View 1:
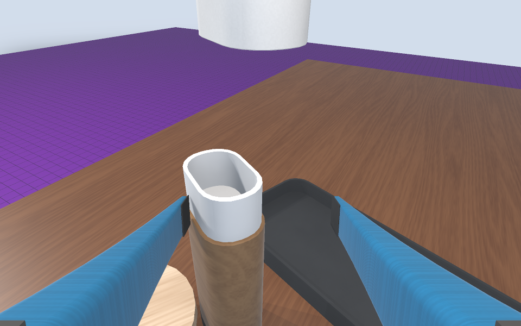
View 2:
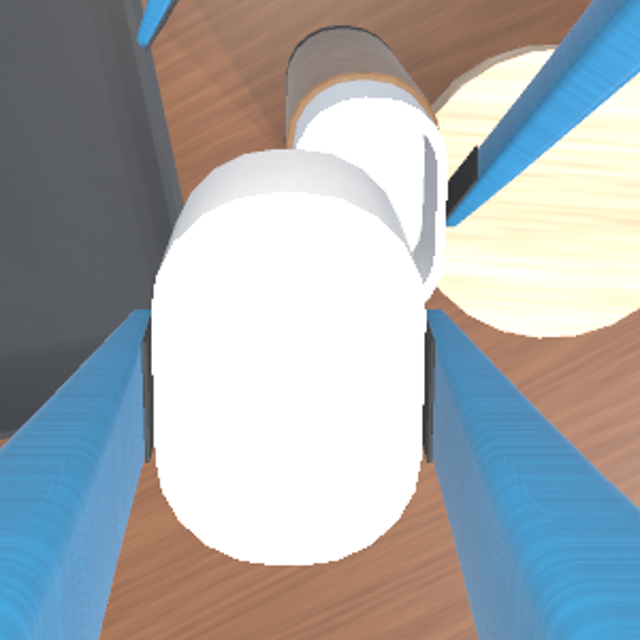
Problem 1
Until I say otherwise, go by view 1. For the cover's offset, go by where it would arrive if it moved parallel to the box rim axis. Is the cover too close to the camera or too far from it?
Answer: Too far
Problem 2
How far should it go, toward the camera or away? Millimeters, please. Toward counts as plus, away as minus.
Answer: +7.5 mm
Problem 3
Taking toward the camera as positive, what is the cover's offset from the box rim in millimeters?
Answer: -7.5 mm
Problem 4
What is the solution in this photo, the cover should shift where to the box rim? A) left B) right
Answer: A
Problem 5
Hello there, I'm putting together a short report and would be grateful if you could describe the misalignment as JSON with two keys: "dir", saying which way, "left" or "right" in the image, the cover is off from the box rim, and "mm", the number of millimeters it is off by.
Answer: {"dir": "right", "mm": 15.3}
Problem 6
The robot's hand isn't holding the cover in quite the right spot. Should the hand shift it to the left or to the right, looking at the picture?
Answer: It should shift it to the left.
